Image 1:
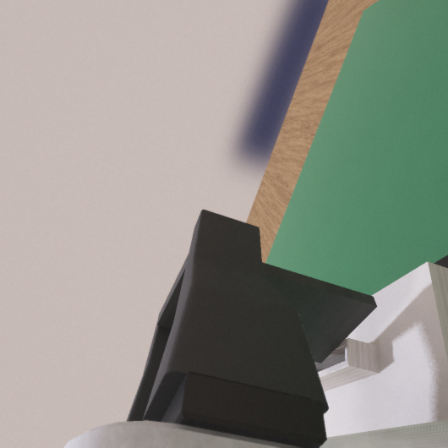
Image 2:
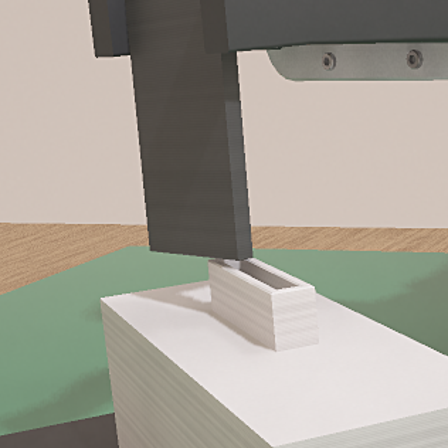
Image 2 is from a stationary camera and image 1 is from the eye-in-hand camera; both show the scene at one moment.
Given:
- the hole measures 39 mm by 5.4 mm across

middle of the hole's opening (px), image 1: (319, 364)
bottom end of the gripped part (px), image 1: (346, 331)
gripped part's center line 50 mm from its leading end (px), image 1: (225, 299)
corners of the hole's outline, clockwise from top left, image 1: (298, 367), (344, 345), (344, 360), (298, 380)
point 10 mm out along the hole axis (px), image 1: (297, 359)
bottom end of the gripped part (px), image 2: (199, 254)
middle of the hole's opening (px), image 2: (257, 271)
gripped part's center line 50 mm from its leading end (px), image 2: (180, 48)
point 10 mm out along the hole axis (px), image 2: (253, 229)
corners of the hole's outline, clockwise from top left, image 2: (219, 259), (240, 256), (300, 285), (277, 289)
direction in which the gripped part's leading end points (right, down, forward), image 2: [0.07, 0.97, 0.21]
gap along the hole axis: 1.2 mm
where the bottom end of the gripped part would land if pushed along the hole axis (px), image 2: (199, 259)
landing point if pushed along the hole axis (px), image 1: (348, 332)
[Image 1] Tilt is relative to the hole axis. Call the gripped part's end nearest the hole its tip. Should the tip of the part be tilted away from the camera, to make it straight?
No
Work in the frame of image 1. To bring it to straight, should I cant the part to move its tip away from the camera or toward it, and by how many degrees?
Tip toward the camera, 4°
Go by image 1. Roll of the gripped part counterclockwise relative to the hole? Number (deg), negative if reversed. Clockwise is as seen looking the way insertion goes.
+18
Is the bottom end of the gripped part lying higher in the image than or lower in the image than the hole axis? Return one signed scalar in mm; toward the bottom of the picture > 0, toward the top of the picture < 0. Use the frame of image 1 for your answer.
-14.5
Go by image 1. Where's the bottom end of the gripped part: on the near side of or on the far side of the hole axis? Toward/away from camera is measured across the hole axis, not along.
near side
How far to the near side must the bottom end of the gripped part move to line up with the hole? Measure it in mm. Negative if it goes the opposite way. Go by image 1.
-19.3
